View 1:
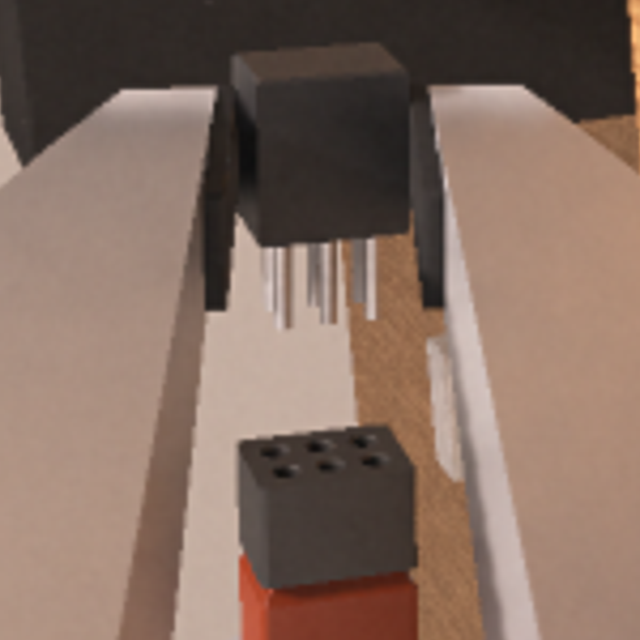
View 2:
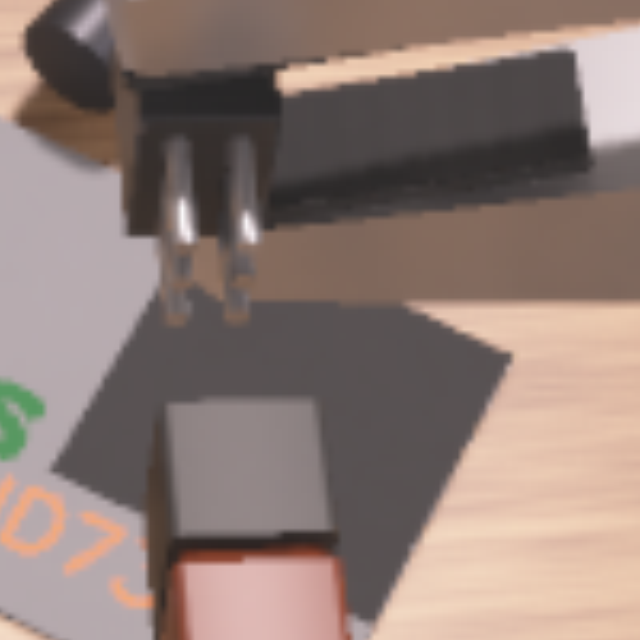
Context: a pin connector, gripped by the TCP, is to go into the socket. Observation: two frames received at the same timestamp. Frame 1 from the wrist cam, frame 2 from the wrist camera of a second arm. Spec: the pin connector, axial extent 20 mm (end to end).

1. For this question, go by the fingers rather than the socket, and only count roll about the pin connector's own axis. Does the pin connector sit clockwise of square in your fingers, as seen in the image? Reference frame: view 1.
No
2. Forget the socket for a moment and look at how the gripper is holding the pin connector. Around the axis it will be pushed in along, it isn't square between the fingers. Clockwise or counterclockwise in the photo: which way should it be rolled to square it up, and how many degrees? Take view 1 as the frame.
clockwise, 14 degrees
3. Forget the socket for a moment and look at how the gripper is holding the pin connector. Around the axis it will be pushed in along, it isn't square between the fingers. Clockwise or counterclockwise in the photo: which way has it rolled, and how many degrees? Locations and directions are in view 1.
counterclockwise, 14 degrees
